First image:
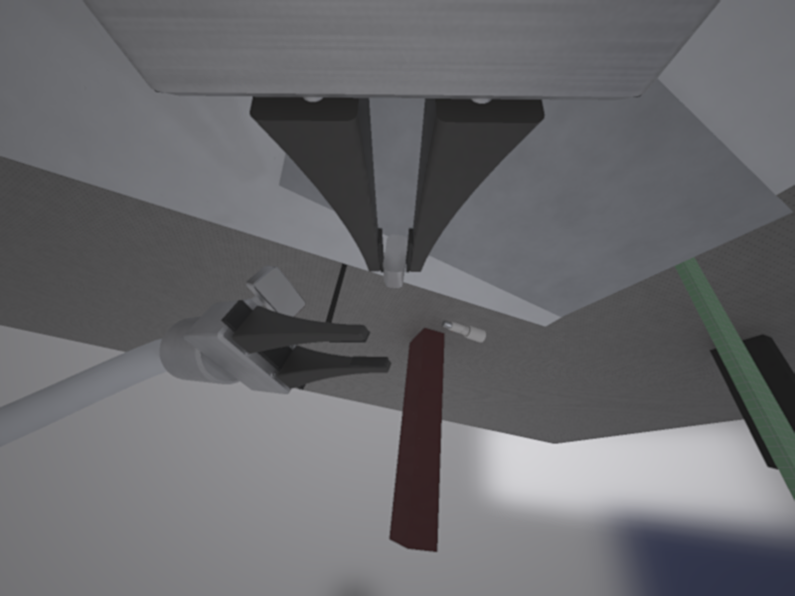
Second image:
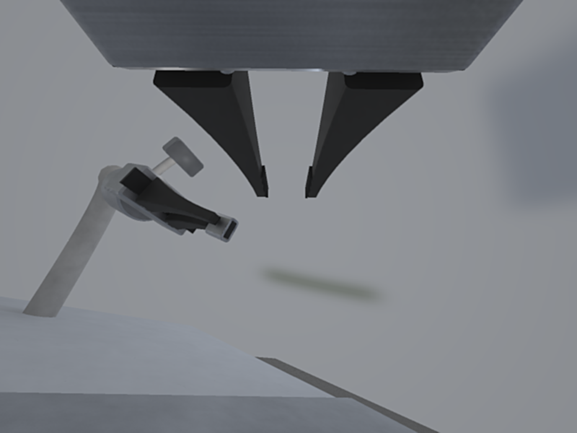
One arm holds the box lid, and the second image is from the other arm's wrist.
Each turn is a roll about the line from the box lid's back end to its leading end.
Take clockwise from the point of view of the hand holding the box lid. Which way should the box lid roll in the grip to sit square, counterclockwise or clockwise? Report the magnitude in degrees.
counterclockwise, 6°
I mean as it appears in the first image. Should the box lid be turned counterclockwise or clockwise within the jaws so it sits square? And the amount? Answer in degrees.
counterclockwise, 6°
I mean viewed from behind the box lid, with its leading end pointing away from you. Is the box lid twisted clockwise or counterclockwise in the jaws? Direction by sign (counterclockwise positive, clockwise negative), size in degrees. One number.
-6
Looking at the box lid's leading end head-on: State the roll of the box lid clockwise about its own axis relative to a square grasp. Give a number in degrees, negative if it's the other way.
-6
